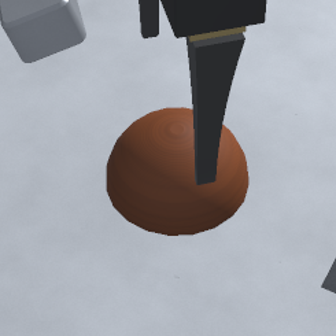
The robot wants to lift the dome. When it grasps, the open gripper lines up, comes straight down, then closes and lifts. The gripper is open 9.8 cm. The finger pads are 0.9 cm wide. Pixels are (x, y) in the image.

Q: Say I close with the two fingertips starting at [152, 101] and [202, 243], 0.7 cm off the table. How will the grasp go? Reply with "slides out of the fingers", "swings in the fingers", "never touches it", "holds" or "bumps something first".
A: holds
